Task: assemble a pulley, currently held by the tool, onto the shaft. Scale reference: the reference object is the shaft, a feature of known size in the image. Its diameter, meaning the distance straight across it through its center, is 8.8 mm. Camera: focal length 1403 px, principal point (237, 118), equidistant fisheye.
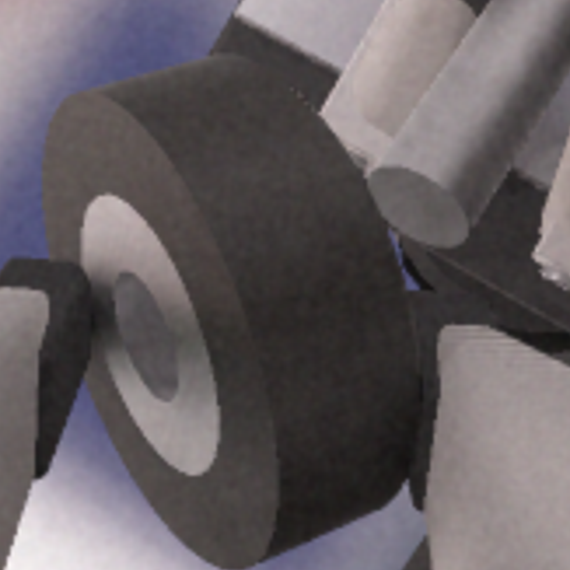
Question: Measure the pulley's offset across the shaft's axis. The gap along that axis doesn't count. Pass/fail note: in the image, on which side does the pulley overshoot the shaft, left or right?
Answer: Left
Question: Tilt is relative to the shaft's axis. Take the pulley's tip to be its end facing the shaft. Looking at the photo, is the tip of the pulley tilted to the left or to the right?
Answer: To the right.
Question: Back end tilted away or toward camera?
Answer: toward
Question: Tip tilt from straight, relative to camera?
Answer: 6° away from the camera.
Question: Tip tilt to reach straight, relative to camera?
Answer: 6° toward the camera.
